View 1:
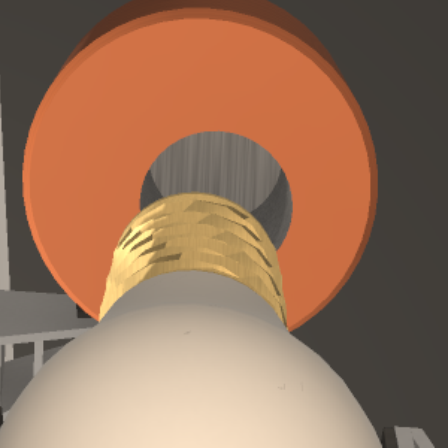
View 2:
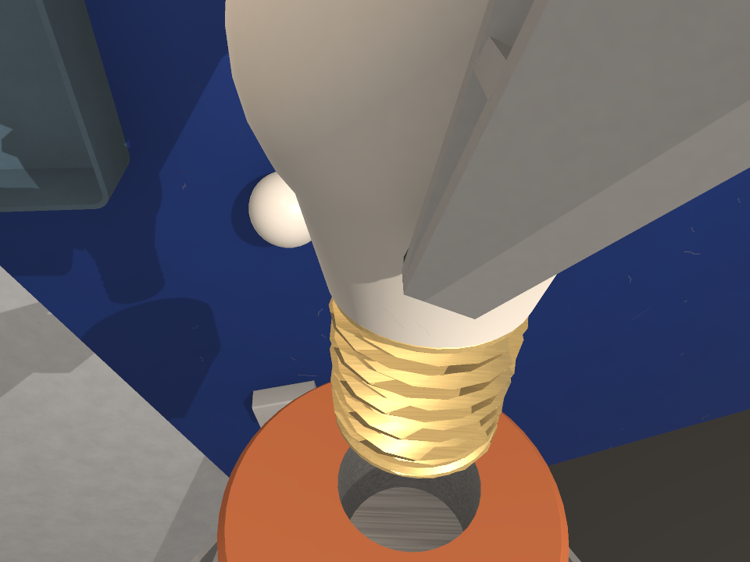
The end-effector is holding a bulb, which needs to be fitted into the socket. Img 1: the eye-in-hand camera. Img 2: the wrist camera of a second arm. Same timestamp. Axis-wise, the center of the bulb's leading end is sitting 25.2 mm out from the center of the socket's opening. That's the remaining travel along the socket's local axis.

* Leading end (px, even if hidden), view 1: x=195, y=268
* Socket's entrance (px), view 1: x=215, y=205
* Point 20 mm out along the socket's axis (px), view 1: x=216, y=254
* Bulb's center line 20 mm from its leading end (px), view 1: x=192, y=341
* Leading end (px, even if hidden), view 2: x=414, y=408
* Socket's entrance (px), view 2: x=408, y=478
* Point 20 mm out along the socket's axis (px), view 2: x=412, y=412
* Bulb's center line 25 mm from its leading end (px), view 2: x=429, y=281
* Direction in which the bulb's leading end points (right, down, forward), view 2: [-0.03, 0.80, 0.60]
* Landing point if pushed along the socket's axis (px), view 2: x=409, y=495
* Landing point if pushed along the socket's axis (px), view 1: x=197, y=204

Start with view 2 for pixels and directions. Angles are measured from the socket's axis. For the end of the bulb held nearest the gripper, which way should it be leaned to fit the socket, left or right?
left

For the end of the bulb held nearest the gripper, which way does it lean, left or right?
right

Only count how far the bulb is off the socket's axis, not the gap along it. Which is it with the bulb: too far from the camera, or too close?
Too close to the camera, 3.3 mm.

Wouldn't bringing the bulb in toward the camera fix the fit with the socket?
No
